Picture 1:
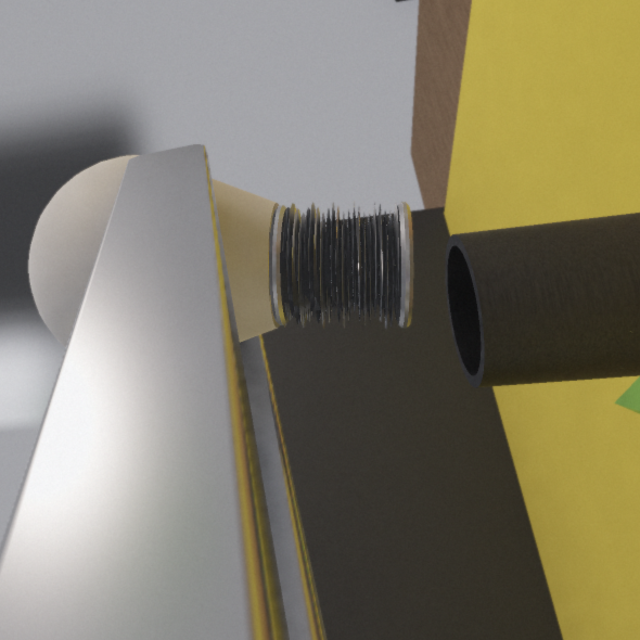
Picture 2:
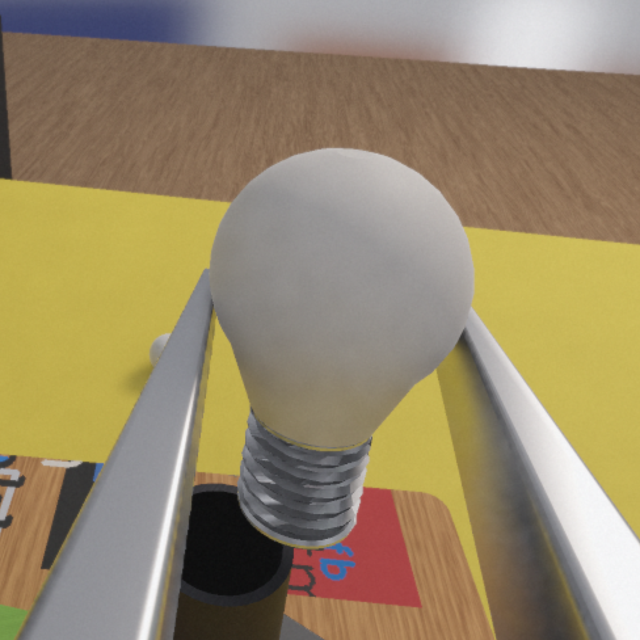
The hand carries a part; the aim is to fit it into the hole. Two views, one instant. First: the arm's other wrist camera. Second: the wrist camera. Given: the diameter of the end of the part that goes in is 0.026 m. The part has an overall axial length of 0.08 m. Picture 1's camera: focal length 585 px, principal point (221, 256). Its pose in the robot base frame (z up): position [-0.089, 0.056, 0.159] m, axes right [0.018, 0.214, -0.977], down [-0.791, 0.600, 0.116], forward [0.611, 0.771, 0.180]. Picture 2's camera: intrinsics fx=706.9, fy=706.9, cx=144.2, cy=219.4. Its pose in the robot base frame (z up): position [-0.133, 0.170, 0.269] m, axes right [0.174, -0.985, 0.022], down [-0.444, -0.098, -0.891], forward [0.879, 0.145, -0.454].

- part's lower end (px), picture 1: (408, 264)
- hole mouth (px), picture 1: (462, 309)
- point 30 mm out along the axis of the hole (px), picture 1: (319, 323)
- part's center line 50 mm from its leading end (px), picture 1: (168, 265)
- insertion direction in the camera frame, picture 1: [0.98, -0.12, -0.18]
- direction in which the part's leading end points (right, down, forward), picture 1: [0.97, -0.01, -0.24]
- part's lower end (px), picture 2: (294, 506)
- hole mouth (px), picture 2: (221, 539)
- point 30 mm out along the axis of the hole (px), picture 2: (231, 439)
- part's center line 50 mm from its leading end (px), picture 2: (330, 301)
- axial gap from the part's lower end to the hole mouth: 11 mm
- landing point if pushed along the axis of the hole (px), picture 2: (288, 541)
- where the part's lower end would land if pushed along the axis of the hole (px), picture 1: (467, 258)
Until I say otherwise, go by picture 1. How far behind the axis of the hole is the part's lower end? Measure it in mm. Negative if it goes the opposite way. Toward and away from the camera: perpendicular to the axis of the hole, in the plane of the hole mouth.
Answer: -11
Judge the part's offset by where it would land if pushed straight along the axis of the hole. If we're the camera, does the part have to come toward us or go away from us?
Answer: away from us
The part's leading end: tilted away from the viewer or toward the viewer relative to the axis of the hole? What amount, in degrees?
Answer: toward, 3 degrees
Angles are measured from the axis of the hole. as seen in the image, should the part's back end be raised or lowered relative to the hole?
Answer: it should be lowered.
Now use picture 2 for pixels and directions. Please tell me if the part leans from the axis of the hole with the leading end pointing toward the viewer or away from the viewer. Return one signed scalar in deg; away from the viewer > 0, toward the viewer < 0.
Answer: -7
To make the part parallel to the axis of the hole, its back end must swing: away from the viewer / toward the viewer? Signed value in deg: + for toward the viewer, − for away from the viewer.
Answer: +7
